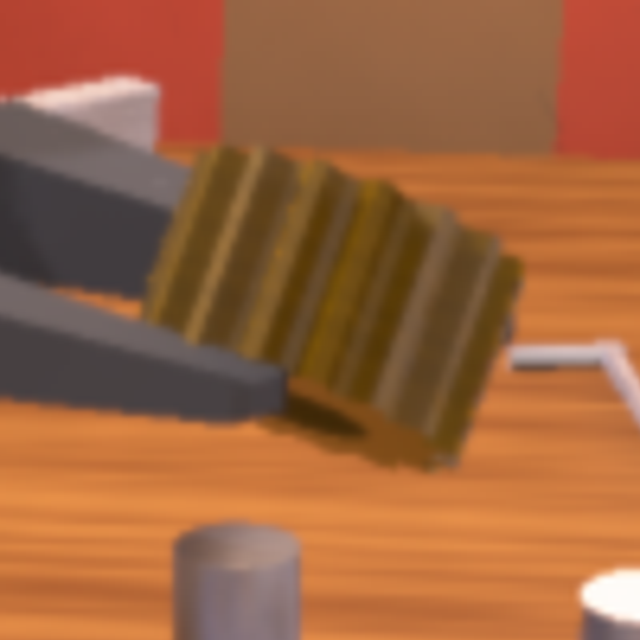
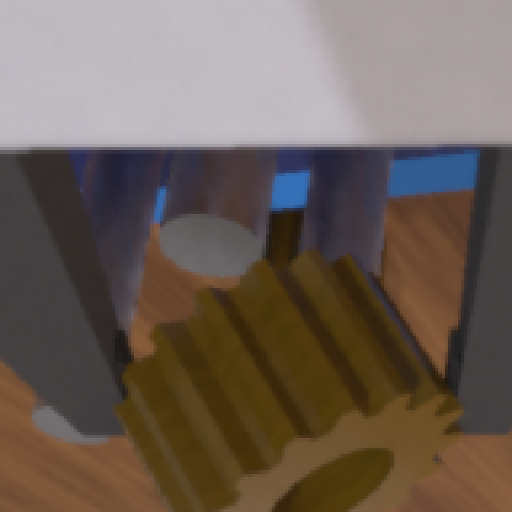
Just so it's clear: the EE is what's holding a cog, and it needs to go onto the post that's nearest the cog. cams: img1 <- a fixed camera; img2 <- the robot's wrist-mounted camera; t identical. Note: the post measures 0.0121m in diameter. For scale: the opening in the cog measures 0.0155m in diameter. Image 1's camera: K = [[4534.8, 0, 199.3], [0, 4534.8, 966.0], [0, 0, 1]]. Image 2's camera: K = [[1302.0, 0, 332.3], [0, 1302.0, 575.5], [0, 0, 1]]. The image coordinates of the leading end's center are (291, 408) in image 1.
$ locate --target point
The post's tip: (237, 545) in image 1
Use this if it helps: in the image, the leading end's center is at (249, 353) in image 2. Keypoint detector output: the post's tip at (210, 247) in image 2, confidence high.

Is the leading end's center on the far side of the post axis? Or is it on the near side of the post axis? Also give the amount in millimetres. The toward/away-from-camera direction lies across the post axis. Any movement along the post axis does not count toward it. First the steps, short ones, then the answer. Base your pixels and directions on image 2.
Image 2: leading end at (249, 353), post at (210, 247)
Image 1: leading end at (291, 408), post at (237, 545)
Let g be the gap along the axis, d the offset away from image 2's camera, and s the offset to the right in image 2
s ≈ 6.2 mm
In image 2 it looks 10.6 mm out along the axis: 0.83 g + 0.55 d - 0.01 s = 10.6
In image 1 it looks 12.8 mm out along the axis: 0.94 g - 0.25 d + 0.25 s = 12.8
Solving: g = 12.2 mm, d = 0.9 mm
So: Far side, 0.9 mm

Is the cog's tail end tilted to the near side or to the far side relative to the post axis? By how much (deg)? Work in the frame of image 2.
Near side, 7°

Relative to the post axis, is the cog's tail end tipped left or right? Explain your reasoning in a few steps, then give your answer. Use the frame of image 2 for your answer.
Leading end at (249, 353)
10 mm back along its center line: (290, 423)
If it were straight, that would be at (236, 433)
The difference has a component of 51.7 px right
At about 9.16 px/mm, that's 51.7 / 9.16 = 5.6 mm
Its tail end leans asin(5.6 / 10) = 34° that way, so its leading end points left
So: Right
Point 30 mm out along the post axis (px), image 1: (241, 235)
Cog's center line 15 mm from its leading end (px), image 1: (346, 259)
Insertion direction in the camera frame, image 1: [-0.01, 0.90, 0.44]
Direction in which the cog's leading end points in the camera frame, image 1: [-0.34, 0.94, -0.06]
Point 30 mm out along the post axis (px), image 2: (169, 485)
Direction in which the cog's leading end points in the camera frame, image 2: [-0.48, -0.82, 0.31]
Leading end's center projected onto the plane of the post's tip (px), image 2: (263, 261)
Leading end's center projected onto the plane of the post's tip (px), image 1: (289, 531)
